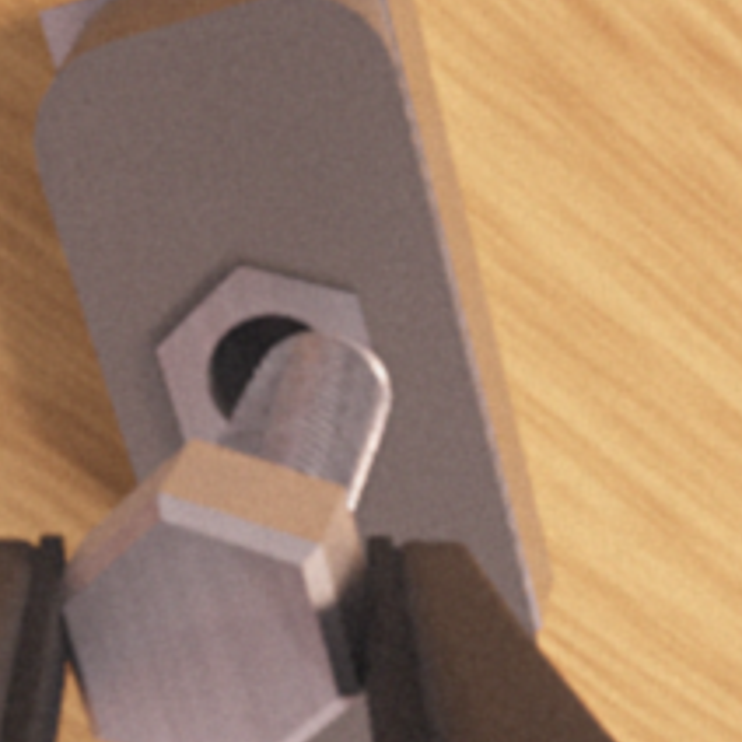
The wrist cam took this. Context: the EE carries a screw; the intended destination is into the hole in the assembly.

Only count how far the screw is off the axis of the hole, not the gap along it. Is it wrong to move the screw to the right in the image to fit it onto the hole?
Yes
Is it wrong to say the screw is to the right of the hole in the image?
No
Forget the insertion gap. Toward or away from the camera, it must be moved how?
Away from the camera
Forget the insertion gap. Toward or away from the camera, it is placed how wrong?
Too much toward the camera
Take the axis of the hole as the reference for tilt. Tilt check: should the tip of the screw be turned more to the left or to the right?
left
